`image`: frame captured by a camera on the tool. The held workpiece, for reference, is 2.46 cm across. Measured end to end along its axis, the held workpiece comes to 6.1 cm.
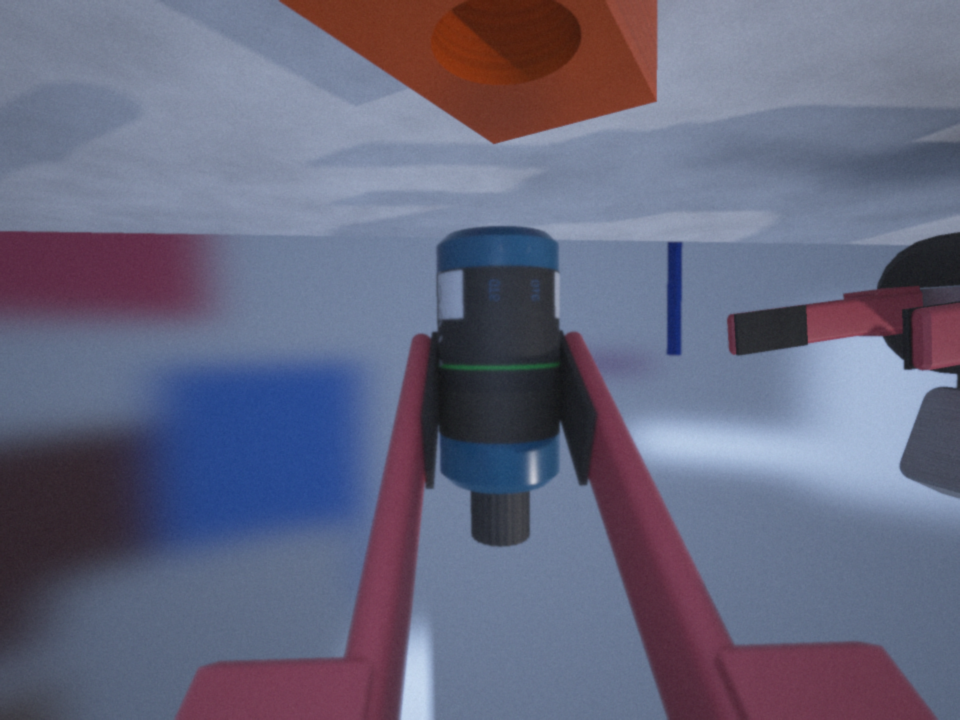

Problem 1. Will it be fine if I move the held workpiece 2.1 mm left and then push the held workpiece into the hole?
No. That move goes the wrong way. Move the held workpiece 2.1 mm right. Then slide it straight in.
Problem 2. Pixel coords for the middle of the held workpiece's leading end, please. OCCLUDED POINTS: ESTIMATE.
(497, 237)
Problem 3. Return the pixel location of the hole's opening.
(505, 45)
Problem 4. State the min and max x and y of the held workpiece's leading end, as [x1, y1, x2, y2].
[446, 225, 548, 247]
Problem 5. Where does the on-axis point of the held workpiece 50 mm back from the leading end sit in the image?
(499, 481)
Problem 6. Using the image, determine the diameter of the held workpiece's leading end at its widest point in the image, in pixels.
103 px
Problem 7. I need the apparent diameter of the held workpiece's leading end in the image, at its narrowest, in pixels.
21 px
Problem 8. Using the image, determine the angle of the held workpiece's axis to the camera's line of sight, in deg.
79 degrees
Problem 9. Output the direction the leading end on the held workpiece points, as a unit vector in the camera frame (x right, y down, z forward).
[-0.01, -1.00, -0.05]
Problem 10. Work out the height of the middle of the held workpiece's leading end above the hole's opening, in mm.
37.3 mm
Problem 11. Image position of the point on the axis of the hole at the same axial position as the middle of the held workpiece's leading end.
(507, 237)
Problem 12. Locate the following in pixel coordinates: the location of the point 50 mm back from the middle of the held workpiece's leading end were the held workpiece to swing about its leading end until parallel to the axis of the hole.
(499, 481)
